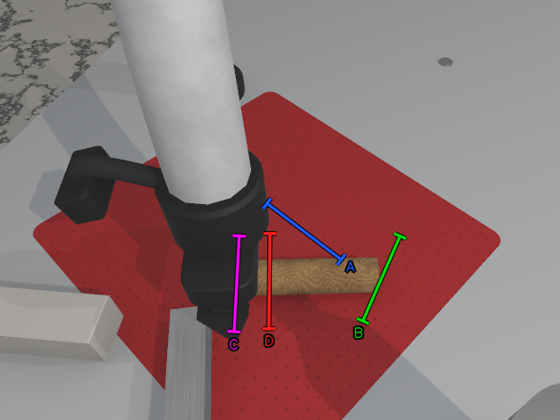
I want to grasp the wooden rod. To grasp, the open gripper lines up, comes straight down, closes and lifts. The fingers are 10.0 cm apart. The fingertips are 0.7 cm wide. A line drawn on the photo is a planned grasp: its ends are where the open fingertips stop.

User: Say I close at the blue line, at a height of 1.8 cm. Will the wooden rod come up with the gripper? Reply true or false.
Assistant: false
